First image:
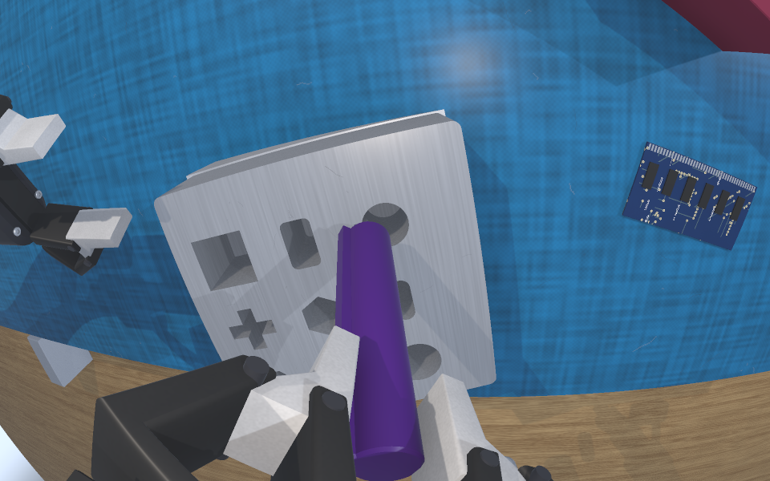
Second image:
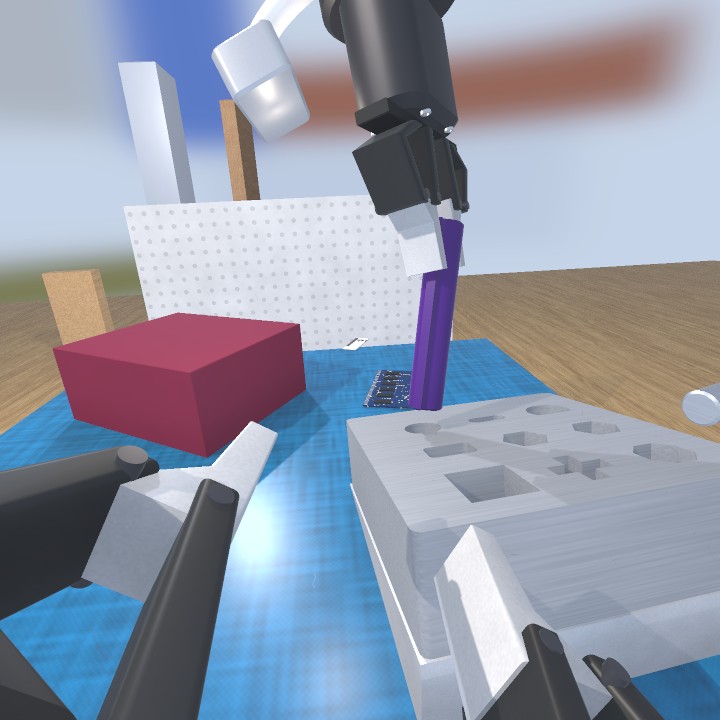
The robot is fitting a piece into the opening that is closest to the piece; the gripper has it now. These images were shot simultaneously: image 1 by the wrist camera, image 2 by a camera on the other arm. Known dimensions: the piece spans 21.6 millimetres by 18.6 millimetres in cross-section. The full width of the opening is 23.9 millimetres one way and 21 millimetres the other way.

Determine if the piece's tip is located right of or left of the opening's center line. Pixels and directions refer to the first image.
left
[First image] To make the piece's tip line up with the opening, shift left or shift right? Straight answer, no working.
right
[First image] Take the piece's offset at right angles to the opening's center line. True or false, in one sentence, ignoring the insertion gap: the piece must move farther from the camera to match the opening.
False, it must not move farther from the camera.
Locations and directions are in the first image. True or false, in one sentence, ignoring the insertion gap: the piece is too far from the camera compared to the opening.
True, it is too far from the camera.
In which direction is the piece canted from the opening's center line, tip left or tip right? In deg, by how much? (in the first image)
left, 3 degrees
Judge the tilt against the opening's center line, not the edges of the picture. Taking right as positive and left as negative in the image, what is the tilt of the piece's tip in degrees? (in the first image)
-3°
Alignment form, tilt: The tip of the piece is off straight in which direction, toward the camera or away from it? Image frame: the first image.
The tip is off straight by 11° toward the camera.
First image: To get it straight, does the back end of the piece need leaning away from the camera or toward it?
Toward the camera
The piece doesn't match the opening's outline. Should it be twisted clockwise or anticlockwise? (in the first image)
anticlockwise
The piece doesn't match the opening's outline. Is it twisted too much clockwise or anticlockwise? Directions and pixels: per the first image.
clockwise
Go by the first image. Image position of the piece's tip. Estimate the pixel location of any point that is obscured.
(367, 239)
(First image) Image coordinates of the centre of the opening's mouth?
(385, 225)
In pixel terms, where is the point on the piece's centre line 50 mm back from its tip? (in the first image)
(374, 325)
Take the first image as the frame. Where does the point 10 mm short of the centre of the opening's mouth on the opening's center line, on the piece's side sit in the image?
(386, 233)
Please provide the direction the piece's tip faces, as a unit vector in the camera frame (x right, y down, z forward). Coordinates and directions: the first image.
[-0.07, -0.54, 0.84]
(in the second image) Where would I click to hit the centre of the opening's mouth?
(422, 427)
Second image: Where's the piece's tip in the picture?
(424, 407)
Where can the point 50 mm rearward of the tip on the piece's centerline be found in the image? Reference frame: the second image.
(435, 316)
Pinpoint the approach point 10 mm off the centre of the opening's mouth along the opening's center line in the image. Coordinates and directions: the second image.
(421, 410)
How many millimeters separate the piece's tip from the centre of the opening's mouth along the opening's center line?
14 mm
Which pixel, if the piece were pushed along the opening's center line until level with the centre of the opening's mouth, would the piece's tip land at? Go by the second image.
(426, 431)
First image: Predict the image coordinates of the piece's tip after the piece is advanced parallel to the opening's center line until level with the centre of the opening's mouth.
(368, 228)
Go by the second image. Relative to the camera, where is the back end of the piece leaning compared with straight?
Away from the camera
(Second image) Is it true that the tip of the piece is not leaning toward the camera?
No
